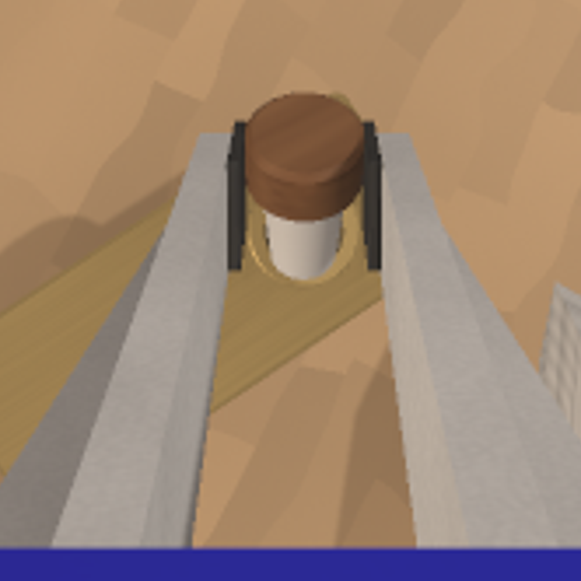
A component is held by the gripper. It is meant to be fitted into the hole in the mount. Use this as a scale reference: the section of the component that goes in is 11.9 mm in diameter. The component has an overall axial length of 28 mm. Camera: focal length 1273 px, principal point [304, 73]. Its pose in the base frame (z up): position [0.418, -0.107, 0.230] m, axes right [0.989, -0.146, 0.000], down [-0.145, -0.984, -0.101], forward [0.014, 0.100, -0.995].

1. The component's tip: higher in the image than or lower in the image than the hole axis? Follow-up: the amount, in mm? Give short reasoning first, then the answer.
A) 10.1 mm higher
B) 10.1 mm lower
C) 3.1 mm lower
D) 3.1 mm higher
Tip at [303, 252], hole at [304, 231]
Gap along the axis ≈ 3.4 mm
Pushed straight in, it lands at [303, 251]
Its miss has a component of 20.4 px down in the image
Scale that way ≈ 6.5 px/mm
Offset = 20.4 / 6.5 = 3.1 mm
Answer: C

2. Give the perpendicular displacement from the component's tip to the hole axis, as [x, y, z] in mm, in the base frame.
[0.6, 3.1, 0.0]

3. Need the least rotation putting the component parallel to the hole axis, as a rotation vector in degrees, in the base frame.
[38, -6, 0]

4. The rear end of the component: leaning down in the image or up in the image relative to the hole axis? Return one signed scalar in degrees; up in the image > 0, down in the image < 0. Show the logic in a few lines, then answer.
Tip at [303, 252]
20 mm back along its center line: [304, 167]
If it were straight, that would be at [303, 258]
The difference has a component of 90.0 px up in the image
At about 7.24 px/mm, that's 90.0 / 7.24 = 12.4 mm
Its rear end leans asin(12.4 / 20) = 38° that way, so its tip points down in the image
Answer: 38

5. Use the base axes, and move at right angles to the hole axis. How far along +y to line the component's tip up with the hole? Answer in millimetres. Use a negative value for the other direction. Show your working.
Move right ≈ 0.1 mm, along [0.99, -0.15, 0.00]
Move down in the image ≈ -3.1 mm, along [-0.15, -0.99, 0.00]
y: 0.1 × -0.15 + -3.1 × -0.99 = 3.1 mm
Answer: 3.1
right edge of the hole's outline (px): [344, 231]
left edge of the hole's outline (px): [264, 231]
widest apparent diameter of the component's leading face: 65 px
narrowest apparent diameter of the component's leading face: 52 px
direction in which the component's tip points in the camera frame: [-0.01, 0.70, 0.72]
